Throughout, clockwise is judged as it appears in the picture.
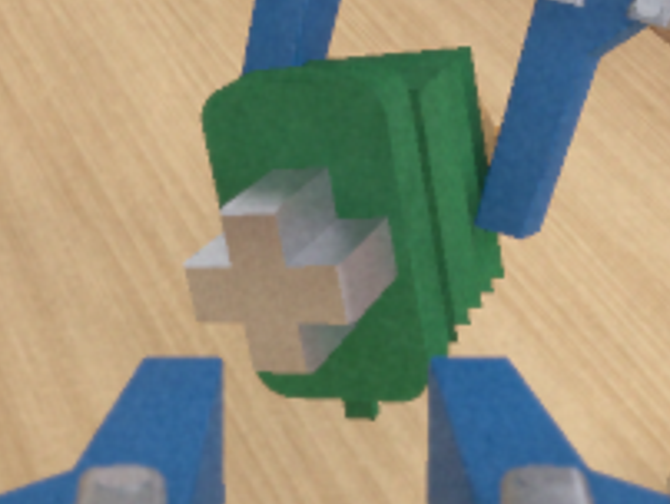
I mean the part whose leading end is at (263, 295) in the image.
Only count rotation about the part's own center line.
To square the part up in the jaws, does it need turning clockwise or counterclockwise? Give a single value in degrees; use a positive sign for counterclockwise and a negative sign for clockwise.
-19
